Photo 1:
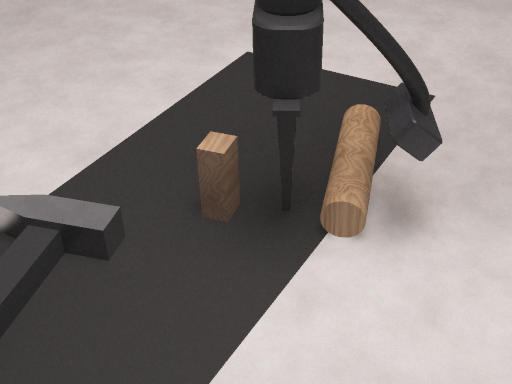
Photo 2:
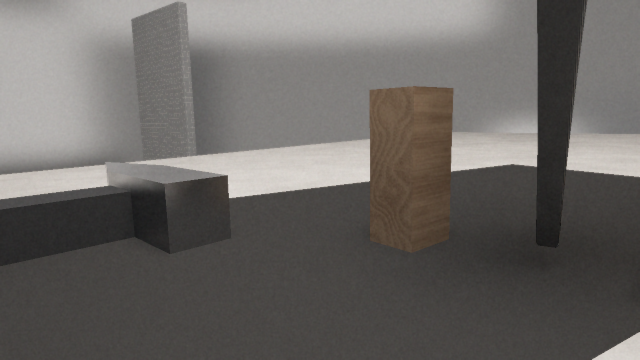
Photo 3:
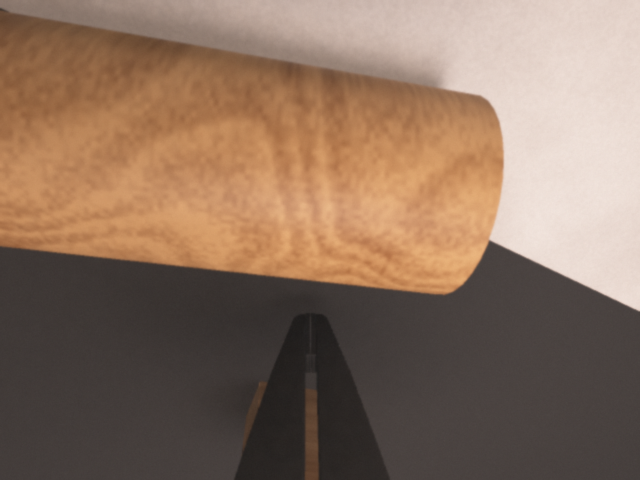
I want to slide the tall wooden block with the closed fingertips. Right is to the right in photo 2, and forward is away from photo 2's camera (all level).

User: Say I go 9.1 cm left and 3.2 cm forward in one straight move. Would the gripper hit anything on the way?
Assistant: Yes.
